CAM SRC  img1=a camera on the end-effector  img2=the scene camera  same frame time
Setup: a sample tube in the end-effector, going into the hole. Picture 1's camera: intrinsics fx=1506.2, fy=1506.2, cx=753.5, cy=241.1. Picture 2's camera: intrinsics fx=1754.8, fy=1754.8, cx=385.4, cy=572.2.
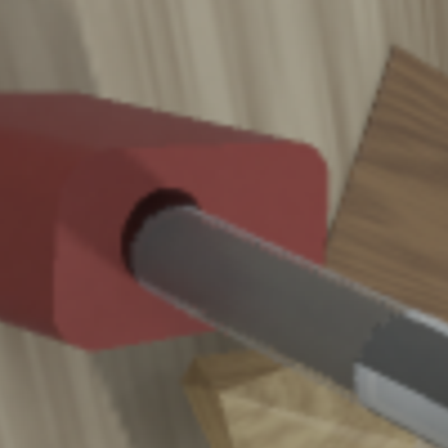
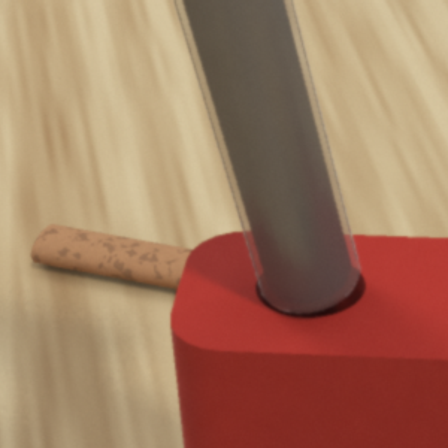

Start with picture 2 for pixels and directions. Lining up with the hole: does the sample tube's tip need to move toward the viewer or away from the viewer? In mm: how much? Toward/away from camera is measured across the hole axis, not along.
Away, 1.5 mm
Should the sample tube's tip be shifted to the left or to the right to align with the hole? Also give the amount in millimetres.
Left, 0.2 mm
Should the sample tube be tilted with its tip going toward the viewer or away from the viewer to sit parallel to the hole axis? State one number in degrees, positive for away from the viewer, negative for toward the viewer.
-2
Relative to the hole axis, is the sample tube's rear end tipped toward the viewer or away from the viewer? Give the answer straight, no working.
Toward
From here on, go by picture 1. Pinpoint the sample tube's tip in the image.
(172, 249)
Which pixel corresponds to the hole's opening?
(164, 237)
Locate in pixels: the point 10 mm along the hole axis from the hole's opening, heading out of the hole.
(217, 252)
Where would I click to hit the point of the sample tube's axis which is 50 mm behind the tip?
(408, 368)
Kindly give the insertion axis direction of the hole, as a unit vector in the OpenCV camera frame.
[-0.87, -0.19, 0.46]
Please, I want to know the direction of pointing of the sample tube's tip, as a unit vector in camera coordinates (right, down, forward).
[-0.76, -0.26, 0.60]
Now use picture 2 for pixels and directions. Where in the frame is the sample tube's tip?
(312, 284)
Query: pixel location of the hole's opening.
(310, 286)
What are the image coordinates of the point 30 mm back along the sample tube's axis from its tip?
(250, 60)
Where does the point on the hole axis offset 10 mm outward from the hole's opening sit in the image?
(307, 214)
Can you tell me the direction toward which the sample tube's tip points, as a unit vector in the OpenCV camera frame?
[0.19, 0.69, 0.69]
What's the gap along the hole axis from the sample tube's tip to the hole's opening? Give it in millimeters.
1.2 mm
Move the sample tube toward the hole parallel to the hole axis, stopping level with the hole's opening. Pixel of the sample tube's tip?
(312, 293)
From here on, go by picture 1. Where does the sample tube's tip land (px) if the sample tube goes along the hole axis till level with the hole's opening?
(165, 248)
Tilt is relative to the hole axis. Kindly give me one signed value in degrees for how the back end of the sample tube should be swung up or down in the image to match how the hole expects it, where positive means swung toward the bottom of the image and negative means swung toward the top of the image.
-6°
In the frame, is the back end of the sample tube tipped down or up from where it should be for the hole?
down
